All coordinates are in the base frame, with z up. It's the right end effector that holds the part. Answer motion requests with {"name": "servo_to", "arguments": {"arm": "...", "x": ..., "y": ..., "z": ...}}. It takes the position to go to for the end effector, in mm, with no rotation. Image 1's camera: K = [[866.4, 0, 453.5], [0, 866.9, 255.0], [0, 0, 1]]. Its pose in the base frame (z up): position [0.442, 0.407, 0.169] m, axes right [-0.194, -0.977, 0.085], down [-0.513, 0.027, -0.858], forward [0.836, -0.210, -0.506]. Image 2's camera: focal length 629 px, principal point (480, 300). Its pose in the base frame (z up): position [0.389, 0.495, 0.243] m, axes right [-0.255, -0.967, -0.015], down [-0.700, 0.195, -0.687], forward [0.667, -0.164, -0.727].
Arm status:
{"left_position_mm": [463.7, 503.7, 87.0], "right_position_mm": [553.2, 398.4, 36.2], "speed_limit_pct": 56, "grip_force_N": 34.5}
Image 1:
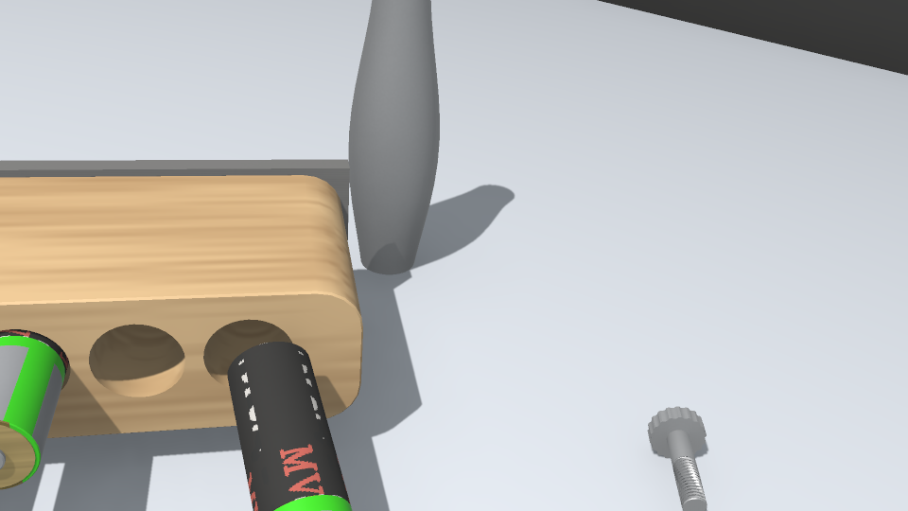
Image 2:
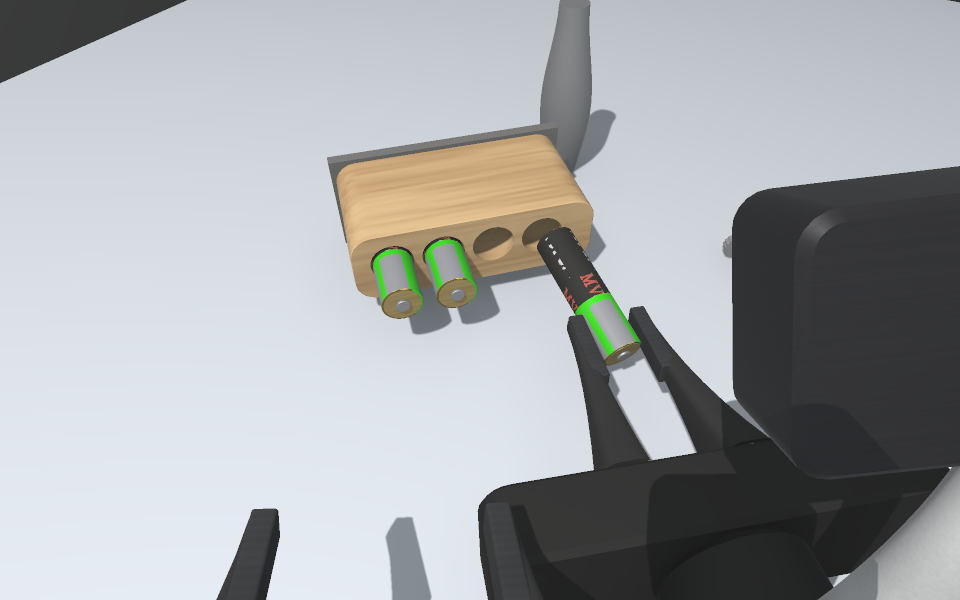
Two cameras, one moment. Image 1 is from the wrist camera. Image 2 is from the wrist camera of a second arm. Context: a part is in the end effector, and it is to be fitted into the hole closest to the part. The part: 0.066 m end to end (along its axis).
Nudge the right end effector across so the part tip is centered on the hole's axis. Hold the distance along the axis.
{"name": "servo_to", "arguments": {"arm": "right", "x": 553.2, "y": 402.6, "z": 36.1}}
